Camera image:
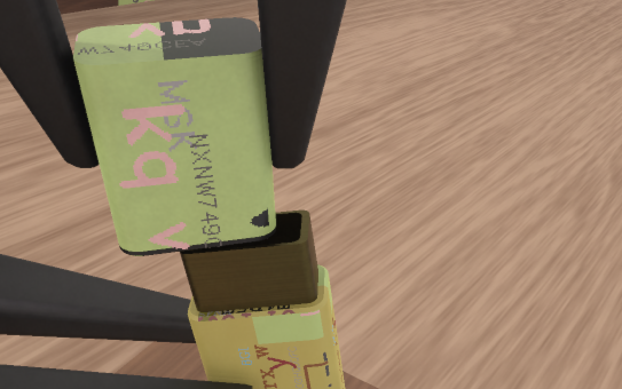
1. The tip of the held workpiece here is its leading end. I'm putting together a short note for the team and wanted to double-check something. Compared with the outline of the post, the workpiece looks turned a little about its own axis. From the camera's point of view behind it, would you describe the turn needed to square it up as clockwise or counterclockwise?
Clockwise

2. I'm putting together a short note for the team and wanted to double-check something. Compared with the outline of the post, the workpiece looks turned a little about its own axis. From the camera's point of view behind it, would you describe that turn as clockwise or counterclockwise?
Counterclockwise

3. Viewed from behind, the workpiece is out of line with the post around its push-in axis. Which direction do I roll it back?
Clockwise

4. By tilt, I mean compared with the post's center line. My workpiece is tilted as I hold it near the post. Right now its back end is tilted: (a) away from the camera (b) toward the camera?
b

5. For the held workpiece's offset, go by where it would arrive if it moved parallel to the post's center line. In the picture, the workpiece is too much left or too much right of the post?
Too much left

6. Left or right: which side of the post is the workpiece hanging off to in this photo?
left

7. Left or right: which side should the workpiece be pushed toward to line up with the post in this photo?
right

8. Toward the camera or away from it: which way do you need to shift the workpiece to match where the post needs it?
Toward

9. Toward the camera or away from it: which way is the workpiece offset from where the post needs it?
Away

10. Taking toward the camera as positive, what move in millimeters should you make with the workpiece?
2.8 mm

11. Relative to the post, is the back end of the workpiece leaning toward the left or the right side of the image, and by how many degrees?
Toward the right side, 6 degrees

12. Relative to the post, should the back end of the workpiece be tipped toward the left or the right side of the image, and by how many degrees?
Toward the left side, 6 degrees

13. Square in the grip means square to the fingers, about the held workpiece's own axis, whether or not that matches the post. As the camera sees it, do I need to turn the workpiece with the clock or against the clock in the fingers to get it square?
with

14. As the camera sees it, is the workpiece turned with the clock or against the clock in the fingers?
against
